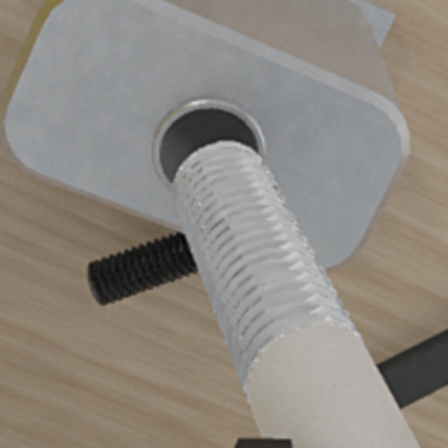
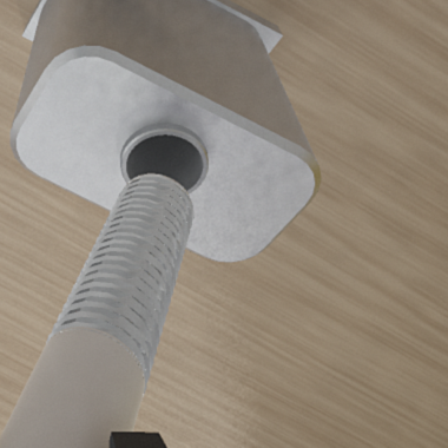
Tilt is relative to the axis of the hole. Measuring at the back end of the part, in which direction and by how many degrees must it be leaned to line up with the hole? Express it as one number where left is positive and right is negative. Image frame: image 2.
-13°
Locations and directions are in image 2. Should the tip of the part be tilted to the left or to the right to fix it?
The tip should be tilted to the left.
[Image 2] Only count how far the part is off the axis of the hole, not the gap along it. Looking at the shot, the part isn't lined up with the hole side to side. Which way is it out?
Left
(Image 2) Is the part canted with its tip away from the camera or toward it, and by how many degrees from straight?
Tip away from the camera, 9°
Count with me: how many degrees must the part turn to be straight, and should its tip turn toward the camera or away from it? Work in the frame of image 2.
9 degrees, toward the camera.
